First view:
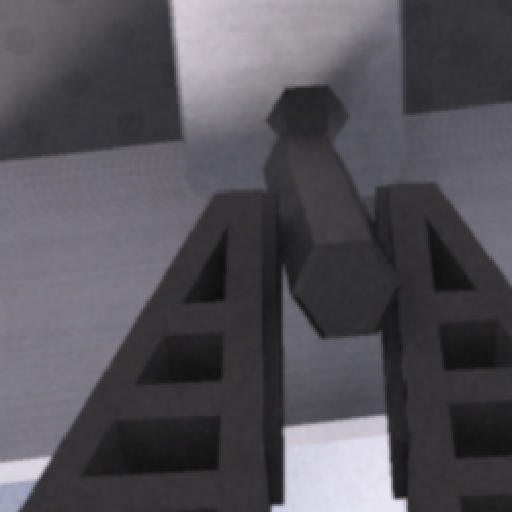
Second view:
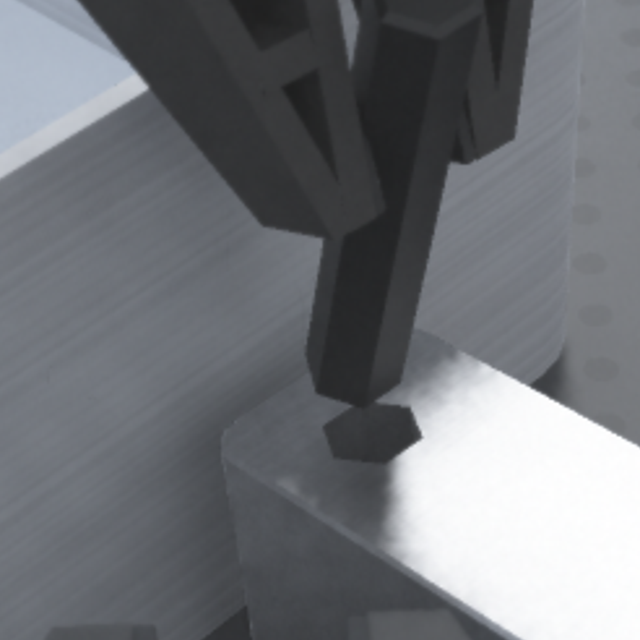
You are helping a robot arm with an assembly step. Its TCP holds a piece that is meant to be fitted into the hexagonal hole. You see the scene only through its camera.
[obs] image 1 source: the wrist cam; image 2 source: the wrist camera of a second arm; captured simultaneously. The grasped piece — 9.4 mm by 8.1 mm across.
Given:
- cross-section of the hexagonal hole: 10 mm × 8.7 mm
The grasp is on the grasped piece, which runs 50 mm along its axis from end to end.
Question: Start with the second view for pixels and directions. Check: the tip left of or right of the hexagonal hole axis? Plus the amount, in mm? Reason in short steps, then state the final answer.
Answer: Tip at (352, 372), hexagonal hole at (372, 432)
Gap along the axis ≈ 4.9 mm
Pushed straight in, it lands at (356, 413)
Its miss has a component of 13.5 px left
Scale that way ≈ 10.59 px/mm
Offset = 13.5 / 10.59 = 1.3 mm
=> 1.3 mm left
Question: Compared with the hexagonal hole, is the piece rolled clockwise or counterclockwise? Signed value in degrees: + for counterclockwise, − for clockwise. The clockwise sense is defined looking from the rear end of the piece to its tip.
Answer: 0
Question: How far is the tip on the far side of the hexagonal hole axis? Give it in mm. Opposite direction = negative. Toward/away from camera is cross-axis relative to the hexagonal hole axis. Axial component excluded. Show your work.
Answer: The second view: tip at (352, 372), hexagonal hole at (372, 432)
The first view: tip at (302, 163), hexagonal hole at (307, 117)
Let g be the gap along the axis, d the offset away from the second view's camera, and s the offset to the right in the second view
s ≈ -1.3 mm
In the second view it looks 5.8 mm out along the axis: 0.78 g + 0.63 d = 5.8
In the first view it looks -1.1 mm across the axis (right is positive): -0.66 d - 0.75 s = -1.1
Solving: g = 4.9 mm, d = 3.1 mm
=> 3.1
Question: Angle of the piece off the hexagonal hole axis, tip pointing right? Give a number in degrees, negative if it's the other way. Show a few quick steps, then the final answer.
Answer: Tip at (352, 372)
30 mm back along its center line: (392, 160)
If it were straight, that would be at (319, 94)
The difference has a component of 64.4 px right
At about 11.85 px/mm, that's 64.4 / 11.85 = 5.4 mm
Its rear end leans asin(5.4 / 30) = 10° that way, so its tip points left
=> -10
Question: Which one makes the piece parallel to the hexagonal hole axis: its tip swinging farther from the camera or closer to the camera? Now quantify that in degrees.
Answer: 17° closer
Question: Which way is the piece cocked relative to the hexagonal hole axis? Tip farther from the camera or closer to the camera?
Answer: Farther
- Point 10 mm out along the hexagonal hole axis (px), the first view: (312, 163)
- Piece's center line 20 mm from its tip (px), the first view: (317, 204)
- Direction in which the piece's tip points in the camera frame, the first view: [-0.12, -0.16, 0.98]
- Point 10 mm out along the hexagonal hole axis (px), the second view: (362, 347)
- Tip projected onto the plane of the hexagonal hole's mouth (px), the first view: (300, 141)
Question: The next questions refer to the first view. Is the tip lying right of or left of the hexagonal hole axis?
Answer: Left
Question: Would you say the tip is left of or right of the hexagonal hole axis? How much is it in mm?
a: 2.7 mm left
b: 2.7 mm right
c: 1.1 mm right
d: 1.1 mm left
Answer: d
